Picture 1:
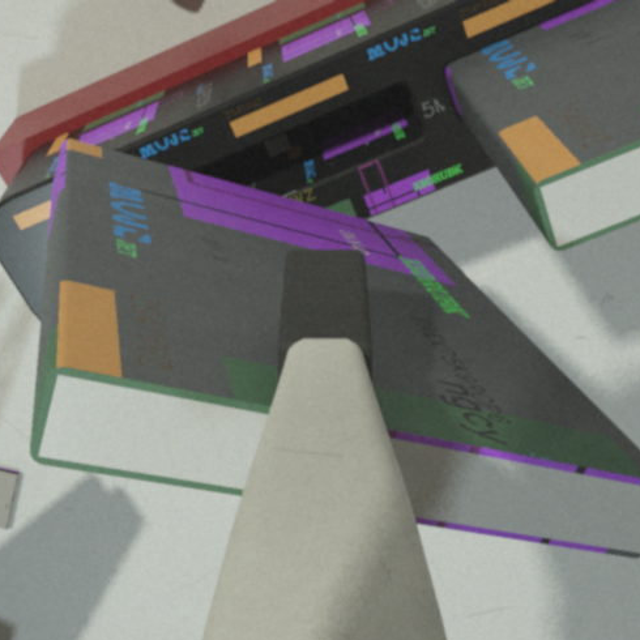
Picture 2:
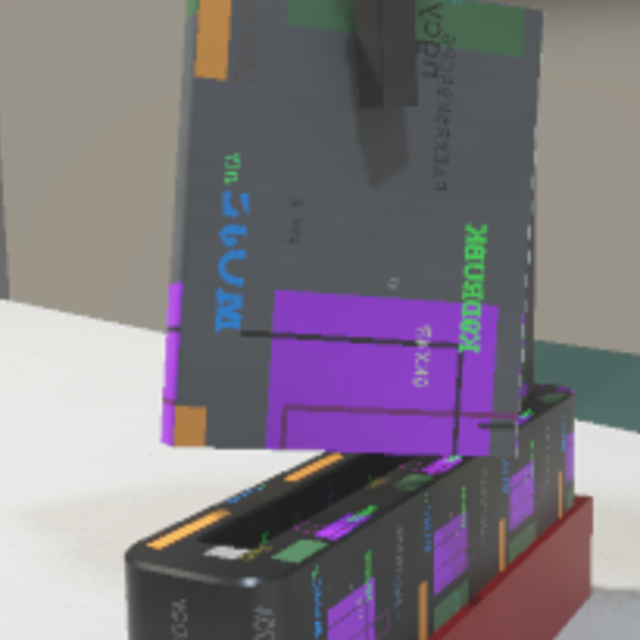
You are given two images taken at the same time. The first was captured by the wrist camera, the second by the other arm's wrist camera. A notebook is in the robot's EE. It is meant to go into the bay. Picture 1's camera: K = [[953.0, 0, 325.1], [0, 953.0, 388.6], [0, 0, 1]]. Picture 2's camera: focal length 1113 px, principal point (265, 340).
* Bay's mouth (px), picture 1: (239, 184)
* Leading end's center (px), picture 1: (253, 217)
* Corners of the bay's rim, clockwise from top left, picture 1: (57, 231), (406, 82), (426, 137), (86, 279)
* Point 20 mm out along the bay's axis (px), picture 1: (238, 219)
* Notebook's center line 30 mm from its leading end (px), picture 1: (279, 268)
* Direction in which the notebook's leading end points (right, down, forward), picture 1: [-0.22, -0.46, 0.86]
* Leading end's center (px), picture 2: (342, 449)
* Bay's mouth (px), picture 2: (323, 490)
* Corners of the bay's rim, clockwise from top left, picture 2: (195, 540), (378, 446), (423, 451), (249, 549)
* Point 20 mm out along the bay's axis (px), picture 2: (321, 402)
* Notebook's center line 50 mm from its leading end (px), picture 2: (356, 221)
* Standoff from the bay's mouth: 10 mm
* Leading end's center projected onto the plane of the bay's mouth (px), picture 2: (343, 491)
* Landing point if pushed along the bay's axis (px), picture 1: (253, 201)
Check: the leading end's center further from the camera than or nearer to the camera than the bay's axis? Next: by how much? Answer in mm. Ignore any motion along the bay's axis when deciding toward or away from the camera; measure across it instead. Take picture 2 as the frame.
Nearer, 1 mm
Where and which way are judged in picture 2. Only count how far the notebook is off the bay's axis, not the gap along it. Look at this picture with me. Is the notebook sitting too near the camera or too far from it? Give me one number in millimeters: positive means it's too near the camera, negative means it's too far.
+1 mm
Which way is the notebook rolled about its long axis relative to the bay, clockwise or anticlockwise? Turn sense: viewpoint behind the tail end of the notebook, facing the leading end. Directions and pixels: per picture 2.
Clockwise
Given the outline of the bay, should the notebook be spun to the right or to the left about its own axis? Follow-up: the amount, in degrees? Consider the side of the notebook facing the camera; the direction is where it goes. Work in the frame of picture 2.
Right, 42°
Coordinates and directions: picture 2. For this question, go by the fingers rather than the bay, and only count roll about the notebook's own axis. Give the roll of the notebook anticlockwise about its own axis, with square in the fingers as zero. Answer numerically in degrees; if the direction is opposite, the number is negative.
-20
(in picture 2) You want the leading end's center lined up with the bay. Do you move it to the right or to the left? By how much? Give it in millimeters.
Left, 4 mm
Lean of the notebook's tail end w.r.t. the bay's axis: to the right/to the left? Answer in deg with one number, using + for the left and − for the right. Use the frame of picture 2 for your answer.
-5
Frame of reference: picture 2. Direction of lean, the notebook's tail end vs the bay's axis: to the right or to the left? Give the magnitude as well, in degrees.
Right, 5°
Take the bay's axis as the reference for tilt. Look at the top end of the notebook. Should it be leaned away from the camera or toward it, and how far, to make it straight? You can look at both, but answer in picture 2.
Toward the camera, 8 degrees
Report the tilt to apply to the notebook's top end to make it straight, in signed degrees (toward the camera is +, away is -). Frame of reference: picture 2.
+8°
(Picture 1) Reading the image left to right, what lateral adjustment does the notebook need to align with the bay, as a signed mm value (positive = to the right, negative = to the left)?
-3 mm
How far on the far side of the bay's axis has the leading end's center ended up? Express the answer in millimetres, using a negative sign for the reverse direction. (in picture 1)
4
